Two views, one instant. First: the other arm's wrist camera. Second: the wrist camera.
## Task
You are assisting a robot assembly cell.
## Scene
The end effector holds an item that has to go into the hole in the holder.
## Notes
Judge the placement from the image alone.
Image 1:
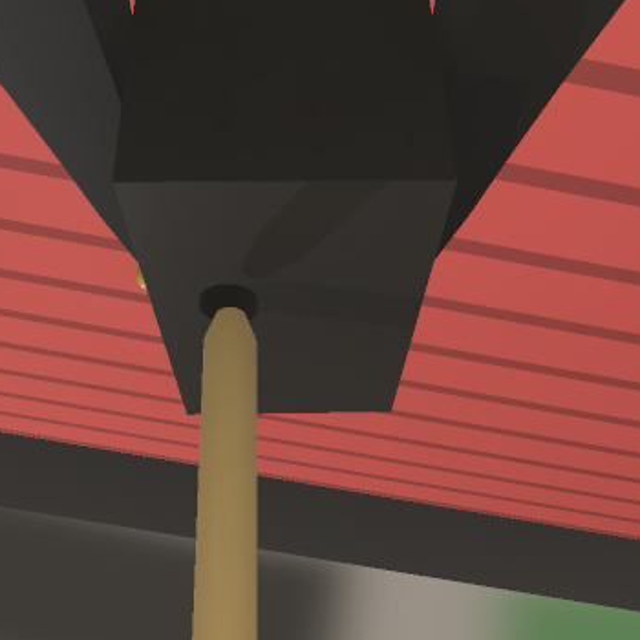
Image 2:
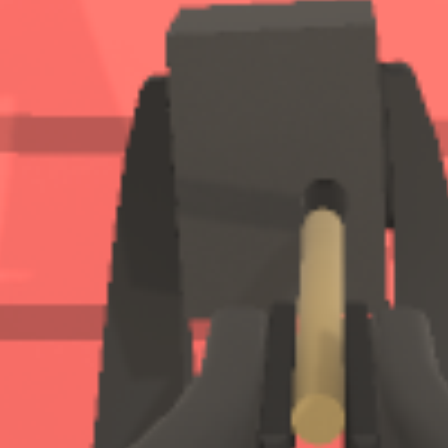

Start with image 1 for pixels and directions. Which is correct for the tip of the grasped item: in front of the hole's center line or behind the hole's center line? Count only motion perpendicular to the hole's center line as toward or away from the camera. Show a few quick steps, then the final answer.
Image 1: tip at [230, 316], hole at [229, 304]
Image 2: tip at [322, 222], hole at [324, 202]
Let g be the gap along the axis, d the offset away from image 1's camera, and s the offset to the right in image 1
s ≈ 0.1 mm
In image 1 it looks 0.9 mm out along the axis: 0.79 g + 0.61 d = 0.9
In image 2 it looks 2.2 mm out along the axis: 0.21 g - 0.98 d - 0.07 s = 2.2
Solving: g = 2.5 mm, d = -1.7 mm
So: in front
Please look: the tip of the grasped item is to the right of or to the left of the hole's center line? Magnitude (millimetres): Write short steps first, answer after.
Tip at [230, 316], hole at [229, 304]
Gap along the axis ≈ 2.4 mm
Pushed straight in, it lands at [231, 291]
Its miss has a component of 1.7 px to the right
Scale that way ≈ 12.4 px/mm
Offset = 1.7 / 12.4 = 0.1 mm
So: 0.1 mm right
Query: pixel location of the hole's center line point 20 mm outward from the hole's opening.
[223, 536]
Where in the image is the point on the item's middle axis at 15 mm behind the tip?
[227, 493]
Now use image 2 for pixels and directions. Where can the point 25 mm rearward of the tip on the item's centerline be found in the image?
[321, 281]
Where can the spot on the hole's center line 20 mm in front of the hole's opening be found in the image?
[325, 245]
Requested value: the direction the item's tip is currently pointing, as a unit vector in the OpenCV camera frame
[0.03, -0.26, 0.96]
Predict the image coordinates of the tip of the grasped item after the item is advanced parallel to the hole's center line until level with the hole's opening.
[322, 217]
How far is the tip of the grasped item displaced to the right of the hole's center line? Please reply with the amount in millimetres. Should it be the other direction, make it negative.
-0.2
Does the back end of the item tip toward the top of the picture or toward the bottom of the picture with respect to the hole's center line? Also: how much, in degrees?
0°
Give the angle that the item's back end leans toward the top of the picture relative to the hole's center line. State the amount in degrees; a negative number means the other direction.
0
